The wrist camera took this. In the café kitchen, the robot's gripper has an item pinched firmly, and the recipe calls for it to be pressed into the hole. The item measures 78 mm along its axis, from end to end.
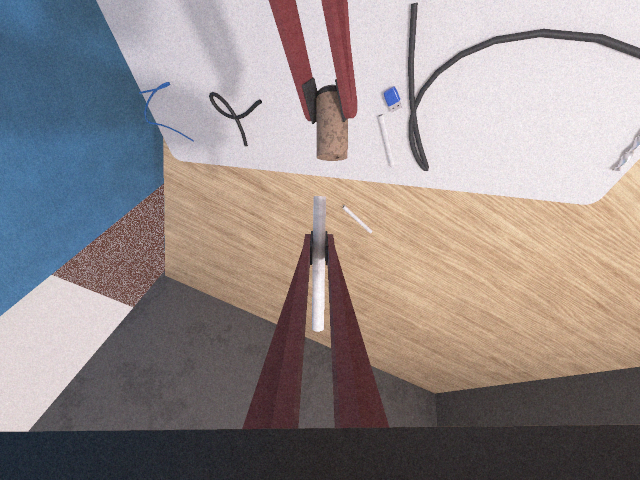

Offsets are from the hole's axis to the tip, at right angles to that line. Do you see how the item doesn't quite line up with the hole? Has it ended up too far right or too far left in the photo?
It's ended up too far left.
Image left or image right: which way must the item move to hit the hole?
Image right
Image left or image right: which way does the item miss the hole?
Image left
